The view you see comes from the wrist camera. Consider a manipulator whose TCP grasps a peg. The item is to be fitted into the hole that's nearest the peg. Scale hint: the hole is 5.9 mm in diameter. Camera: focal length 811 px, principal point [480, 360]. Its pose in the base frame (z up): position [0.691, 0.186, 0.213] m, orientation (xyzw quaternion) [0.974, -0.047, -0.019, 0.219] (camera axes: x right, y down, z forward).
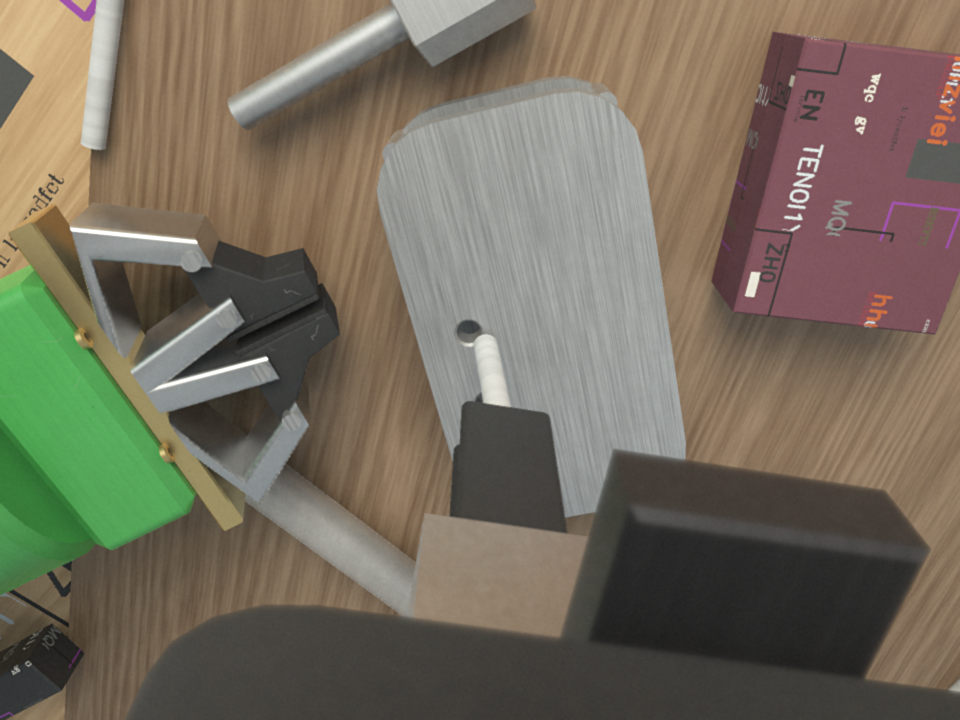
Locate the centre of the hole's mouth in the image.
[468, 333]
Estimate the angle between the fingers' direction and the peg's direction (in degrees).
9°
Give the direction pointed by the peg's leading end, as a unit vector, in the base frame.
[-0.10, 0.12, -0.99]
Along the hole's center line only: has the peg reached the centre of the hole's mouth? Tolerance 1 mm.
yes
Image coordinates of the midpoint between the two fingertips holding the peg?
[501, 433]
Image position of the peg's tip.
[485, 344]
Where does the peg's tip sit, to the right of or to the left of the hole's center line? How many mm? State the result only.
right, 4.1 mm
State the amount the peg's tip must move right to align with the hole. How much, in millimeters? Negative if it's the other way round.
-4.1
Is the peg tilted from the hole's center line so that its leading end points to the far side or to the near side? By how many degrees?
near side, 6°
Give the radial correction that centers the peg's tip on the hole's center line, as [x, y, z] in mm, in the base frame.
[-3.6, 3.2, 0.0]
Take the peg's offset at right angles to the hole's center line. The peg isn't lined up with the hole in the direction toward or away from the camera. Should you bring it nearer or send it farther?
Nearer
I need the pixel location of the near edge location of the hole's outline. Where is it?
[469, 321]
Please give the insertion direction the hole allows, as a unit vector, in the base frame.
[0.00, 0.00, -1.00]
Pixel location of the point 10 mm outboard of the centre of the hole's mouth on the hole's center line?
[467, 350]
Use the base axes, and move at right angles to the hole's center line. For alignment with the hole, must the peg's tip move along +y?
yes
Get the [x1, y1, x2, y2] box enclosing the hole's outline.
[456, 321, 481, 344]
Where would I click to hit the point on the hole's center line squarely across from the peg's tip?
[468, 334]
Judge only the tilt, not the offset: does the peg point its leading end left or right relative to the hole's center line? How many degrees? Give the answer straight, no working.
left, 7°
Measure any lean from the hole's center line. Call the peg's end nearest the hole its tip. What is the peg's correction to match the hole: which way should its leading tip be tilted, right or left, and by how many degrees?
Right, 7 degrees
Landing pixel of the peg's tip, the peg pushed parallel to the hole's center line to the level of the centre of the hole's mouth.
[485, 343]
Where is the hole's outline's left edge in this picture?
[456, 332]
